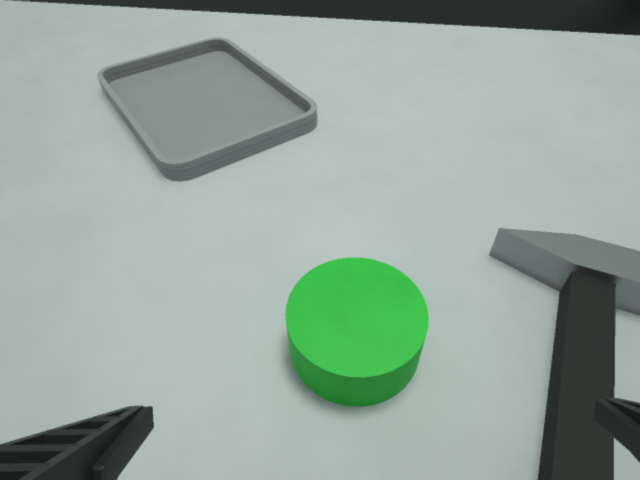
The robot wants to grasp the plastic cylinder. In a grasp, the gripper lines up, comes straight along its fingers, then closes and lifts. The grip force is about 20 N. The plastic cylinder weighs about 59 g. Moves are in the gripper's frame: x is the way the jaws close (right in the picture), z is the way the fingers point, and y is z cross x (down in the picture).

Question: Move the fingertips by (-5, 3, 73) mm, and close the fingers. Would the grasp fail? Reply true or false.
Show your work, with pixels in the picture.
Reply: Open fingertips: (212, 331) and (470, 326)
Their height above the table: 21 mm
Way in: clear.
The fingers overlap it by 10 mm from their tips.
Width at the pads: 56 mm
Once gripped, the pads press on it about 10° from head-on.
Weight: about 59 g
Center of mass: (355, 327)
The pads can hold that.
Answer: false

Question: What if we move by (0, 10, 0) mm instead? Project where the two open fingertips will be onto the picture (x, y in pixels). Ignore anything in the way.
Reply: (156, 456) and (591, 450)

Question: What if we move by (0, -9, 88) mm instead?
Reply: (231, 294) and (471, 290)
